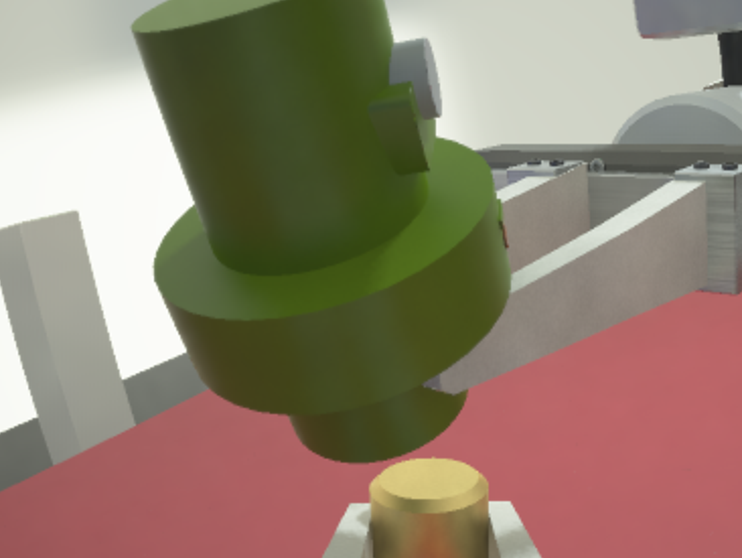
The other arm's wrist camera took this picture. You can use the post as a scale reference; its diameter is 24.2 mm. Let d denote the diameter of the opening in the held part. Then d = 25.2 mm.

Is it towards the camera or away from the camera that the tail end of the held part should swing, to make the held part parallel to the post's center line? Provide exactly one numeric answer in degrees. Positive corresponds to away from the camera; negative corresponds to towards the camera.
22
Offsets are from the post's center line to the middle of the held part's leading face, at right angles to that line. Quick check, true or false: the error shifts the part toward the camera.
True
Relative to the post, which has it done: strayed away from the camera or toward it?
toward
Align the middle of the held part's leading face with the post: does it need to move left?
No
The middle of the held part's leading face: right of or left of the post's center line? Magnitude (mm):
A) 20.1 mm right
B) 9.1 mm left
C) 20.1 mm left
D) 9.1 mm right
B
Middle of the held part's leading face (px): x=379, y=397
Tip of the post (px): x=428, y=477
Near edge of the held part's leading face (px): x=387, y=461
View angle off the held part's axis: 50 degrees
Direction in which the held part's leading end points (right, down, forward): [0.21, 0.85, 0.49]
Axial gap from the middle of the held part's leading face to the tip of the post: 18.9 mm
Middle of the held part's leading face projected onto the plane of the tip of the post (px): x=383, y=486
